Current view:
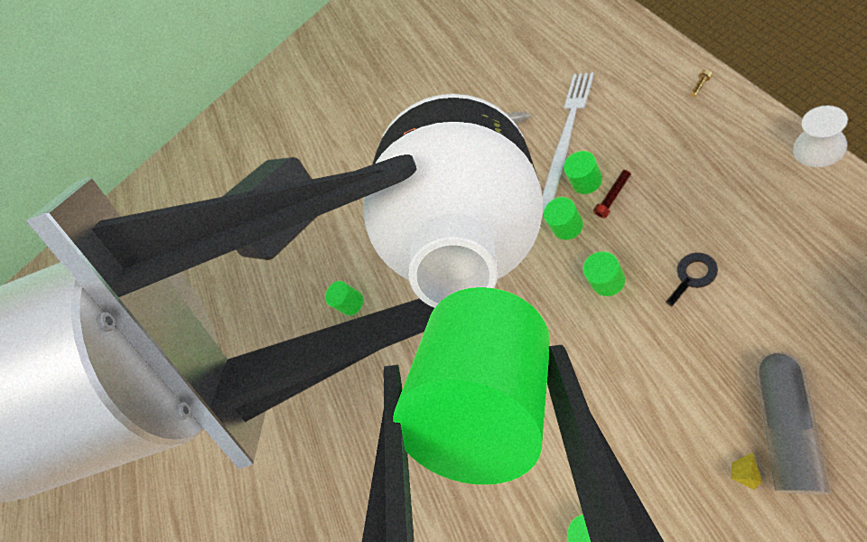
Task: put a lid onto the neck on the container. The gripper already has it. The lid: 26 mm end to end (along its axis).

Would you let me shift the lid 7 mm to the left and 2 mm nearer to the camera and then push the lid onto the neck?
Not yet. Swing the lid's back end 11° to the right, pivoting on its leading end. Then make that move, and slide it straight on.
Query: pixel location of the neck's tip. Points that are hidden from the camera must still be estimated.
(453, 276)
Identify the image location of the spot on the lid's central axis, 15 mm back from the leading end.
(476, 388)
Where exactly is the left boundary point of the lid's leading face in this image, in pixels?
(428, 332)
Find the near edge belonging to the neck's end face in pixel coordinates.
(450, 239)
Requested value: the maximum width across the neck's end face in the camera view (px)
85 px
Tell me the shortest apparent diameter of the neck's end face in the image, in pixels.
71 px
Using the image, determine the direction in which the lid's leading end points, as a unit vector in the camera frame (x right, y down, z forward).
[0.22, -0.53, 0.82]
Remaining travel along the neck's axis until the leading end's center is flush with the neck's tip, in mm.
21 mm
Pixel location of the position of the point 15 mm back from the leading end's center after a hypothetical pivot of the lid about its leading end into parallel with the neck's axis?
(492, 389)
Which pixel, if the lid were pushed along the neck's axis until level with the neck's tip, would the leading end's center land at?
(482, 281)
